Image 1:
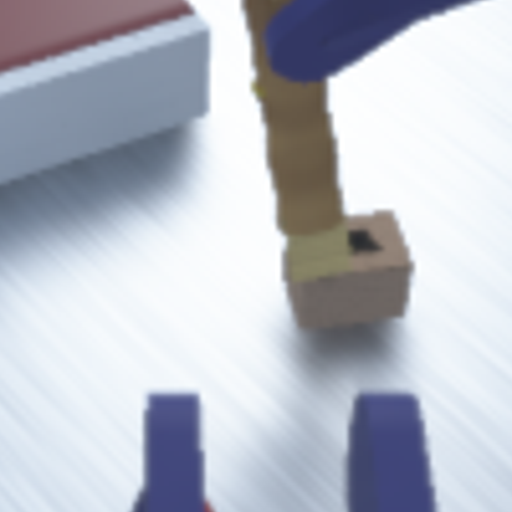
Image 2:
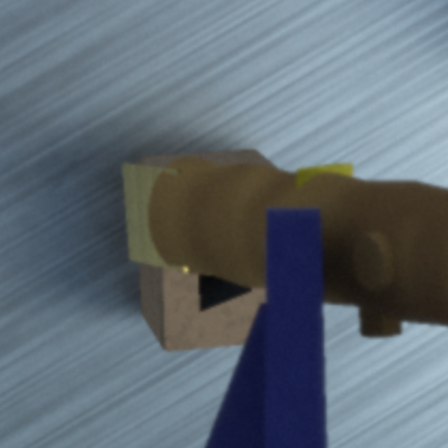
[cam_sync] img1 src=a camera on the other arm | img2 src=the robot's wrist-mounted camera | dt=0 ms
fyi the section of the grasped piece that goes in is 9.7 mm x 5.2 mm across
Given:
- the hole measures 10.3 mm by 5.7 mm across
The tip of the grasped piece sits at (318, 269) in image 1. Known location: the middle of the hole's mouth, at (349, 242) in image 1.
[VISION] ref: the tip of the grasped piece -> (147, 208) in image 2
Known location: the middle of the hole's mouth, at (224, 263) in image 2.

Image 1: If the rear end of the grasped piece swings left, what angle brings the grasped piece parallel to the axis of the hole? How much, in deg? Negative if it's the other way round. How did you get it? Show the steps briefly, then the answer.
Tip at (318, 269)
30 mm back along its center line: (292, 91)
If it were straight, that would be at (333, 118)
The difference has a component of 44.3 px left
At about 6.92 px/mm, that's 44.3 / 6.92 = 6.4 mm
Its rear end leans asin(6.4 / 30) = 12° that way, so its tip points right
Final answer: -12

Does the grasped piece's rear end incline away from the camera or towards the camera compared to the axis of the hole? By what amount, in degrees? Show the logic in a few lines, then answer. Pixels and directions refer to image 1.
If it were straight, the grasped piece would be seen about 46° from end-on
It's seen about 62° from end-on
Its rear end leans 62 - 46 = 16° away from the camera, so its tip points towards the camera
Final answer: away, 16°

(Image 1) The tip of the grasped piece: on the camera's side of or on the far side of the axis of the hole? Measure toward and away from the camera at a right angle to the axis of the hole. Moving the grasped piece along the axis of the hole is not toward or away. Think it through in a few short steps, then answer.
Image 1: tip at (318, 269), hole at (349, 242)
Image 2: tip at (147, 208), hole at (224, 263)
Let g be the gap along the axis, d the offset away from image 1's camera, and s the offset to the right in image 1
s ≈ -4.4 mm
In image 1 it looks -4.6 mm out along the axis: 0.73 g + 0.68 d + 0.01 s = -4.6
In image 2 it looks -2.3 mm across the axis (right is positive): 0.56 d - 0.83 s = -2.3
Solving: g = 3.7 mm, d = -10.6 mm
Final answer: camera's side

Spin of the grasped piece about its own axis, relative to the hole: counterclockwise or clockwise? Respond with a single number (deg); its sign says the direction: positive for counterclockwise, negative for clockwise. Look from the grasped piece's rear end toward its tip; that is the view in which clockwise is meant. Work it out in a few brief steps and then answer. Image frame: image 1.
Across its tip, its midline runs from (290, 275) to (346, 263)
Matched to the hole, that would run from (290, 275) to (346, 263)
So it's rolled about 0°
Final answer: 0

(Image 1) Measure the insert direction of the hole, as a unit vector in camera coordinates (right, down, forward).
[0.03, 0.63, 0.77]

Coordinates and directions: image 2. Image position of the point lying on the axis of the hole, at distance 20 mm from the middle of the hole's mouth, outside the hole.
(273, 319)

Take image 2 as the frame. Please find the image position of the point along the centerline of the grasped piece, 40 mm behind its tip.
(383, 247)

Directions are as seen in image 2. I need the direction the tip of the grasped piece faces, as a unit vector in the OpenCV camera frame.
[-0.52, -0.11, 0.84]

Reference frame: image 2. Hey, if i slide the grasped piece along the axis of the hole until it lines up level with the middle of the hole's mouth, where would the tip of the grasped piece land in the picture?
(141, 199)

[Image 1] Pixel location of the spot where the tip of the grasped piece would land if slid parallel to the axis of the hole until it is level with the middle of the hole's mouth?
(316, 285)

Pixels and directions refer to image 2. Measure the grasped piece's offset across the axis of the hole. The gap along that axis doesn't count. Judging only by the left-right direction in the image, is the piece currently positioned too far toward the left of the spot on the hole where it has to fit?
Yes

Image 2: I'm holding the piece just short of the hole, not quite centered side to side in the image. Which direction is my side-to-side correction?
Rightward.

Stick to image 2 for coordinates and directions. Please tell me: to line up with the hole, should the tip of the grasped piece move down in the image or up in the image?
down
